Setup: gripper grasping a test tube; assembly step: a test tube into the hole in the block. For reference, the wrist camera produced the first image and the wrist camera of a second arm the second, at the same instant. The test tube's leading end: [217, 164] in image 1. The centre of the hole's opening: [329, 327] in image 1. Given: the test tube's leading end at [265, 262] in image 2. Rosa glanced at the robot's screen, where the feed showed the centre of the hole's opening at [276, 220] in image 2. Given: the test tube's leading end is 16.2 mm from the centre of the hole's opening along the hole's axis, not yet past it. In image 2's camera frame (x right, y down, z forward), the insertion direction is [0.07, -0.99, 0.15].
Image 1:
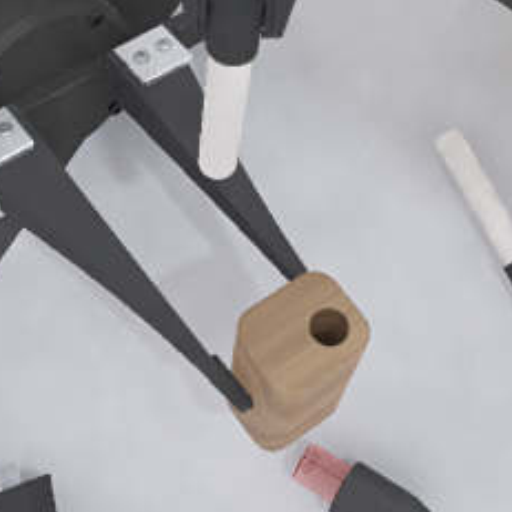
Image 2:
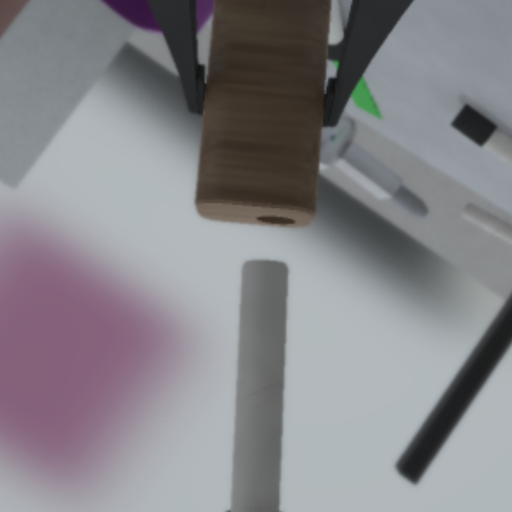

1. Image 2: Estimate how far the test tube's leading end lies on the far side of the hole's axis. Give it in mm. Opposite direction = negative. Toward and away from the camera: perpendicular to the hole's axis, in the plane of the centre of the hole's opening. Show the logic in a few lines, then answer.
Image 2: tip at [265, 262], hole at [276, 220]
Image 1: tip at [217, 164], hole at [329, 327]
Let g be the gap along the axis, d the offset away from image 2's camera, and s the offset to the right in image 2
s ≈ -1.5 mm
In image 2 it looks 7.9 mm out along the axis: 0.98 g + 0.19 d = 7.9
In image 1 it looks -37.0 mm across the axis (right is positive): 0.85 d + 0.52 s = -37.0
Solving: g = 16.3 mm, d = -42.6 mm
Answer: -42.6
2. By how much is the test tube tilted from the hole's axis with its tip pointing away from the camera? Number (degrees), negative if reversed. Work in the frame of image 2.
1
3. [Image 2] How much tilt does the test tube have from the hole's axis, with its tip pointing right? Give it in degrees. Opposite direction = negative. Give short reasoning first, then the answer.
Tip at [265, 262]
30 mm back along its center line: [258, 430]
If it were straight, that would be at [251, 429]
The difference has a component of 6.9 px right
At about 5.64 px/mm, that's 6.9 / 5.64 = 1.2 mm
Its tail end leans asin(1.2 / 30) = 2° that way, so its tip points left
Answer: -2
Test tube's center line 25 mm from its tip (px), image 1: [225, 102]
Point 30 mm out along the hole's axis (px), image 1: [348, 276]
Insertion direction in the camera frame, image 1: [-0.11, 0.45, 0.89]
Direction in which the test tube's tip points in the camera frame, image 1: [-0.13, 0.48, 0.87]
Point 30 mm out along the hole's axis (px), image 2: [265, 347]
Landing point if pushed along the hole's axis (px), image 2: [272, 176]
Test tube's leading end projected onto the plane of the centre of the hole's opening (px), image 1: [214, 197]
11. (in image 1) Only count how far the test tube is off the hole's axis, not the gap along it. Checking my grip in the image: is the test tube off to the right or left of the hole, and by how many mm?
Left, 32.7 mm
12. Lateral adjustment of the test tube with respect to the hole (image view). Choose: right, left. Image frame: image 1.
Right
